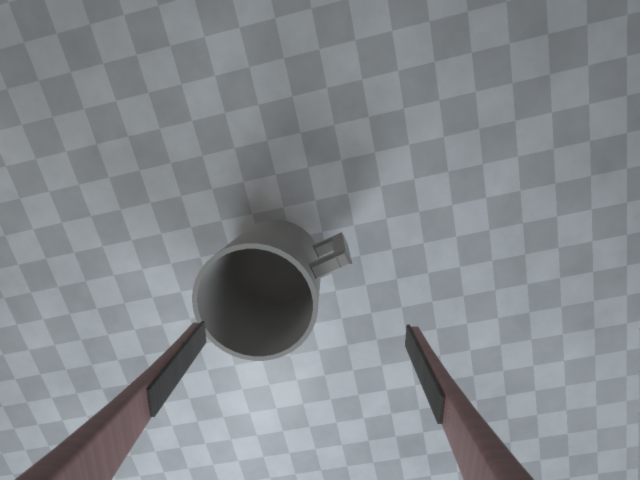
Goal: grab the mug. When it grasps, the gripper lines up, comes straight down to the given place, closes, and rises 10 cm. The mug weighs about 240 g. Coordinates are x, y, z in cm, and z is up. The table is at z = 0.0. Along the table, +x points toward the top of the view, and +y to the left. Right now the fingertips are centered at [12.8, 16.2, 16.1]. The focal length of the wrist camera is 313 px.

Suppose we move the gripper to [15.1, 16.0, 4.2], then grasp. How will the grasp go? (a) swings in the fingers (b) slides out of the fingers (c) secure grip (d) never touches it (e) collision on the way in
e
